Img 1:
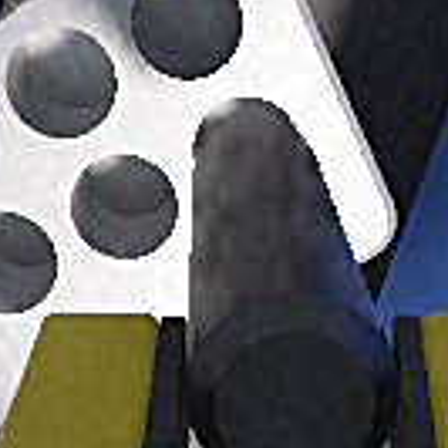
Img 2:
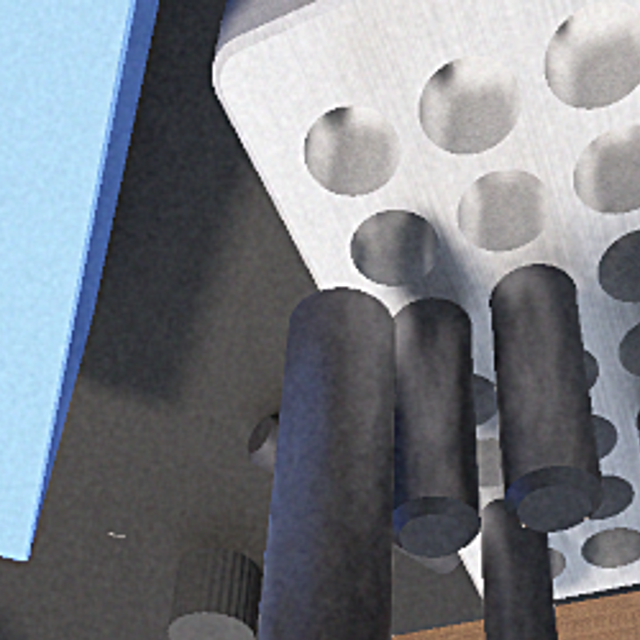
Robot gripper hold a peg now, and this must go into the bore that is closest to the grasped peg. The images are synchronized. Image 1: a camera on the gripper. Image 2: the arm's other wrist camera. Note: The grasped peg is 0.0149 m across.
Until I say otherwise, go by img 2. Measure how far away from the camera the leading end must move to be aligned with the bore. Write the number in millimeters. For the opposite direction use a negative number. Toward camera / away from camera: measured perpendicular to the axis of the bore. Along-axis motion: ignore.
-3.6
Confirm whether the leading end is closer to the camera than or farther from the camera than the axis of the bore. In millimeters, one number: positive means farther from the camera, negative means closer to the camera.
+3.6
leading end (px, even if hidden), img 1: (256, 177)
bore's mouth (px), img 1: (246, 150)
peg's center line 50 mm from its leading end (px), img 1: (277, 302)
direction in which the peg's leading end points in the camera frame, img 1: [-0.06, -0.35, 0.93]
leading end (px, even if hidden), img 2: (342, 321)
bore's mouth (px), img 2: (352, 152)
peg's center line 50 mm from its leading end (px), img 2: (325, 617)
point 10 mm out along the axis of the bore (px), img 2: (349, 190)
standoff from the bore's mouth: 35.4 mm
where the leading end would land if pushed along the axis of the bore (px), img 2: (350, 173)
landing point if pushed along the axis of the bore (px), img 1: (246, 124)
